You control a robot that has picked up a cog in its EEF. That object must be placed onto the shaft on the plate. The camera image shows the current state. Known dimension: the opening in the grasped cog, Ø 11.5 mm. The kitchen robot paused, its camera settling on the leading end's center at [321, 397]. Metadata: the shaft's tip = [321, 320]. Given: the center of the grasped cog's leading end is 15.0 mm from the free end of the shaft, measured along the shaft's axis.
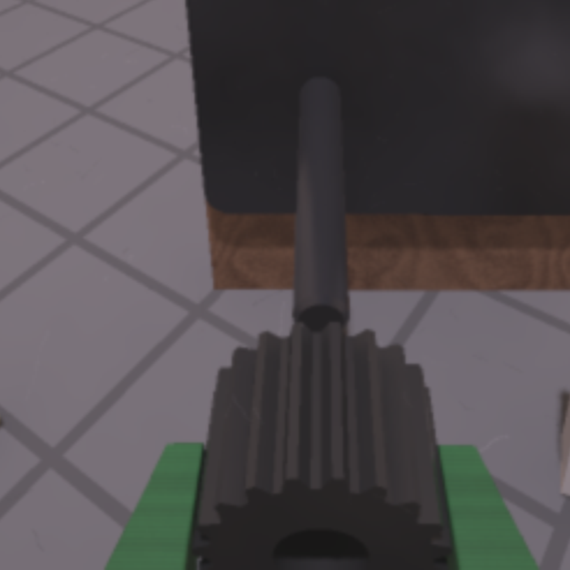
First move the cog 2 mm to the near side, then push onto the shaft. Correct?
No. That move goes the wrong way. Shift the cog 2 mm to the far side. Then slide it straight on.
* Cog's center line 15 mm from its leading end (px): [321, 505]
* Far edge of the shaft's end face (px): [321, 336]
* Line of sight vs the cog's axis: 53°
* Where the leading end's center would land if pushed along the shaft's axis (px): [320, 313]
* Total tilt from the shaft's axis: 0°
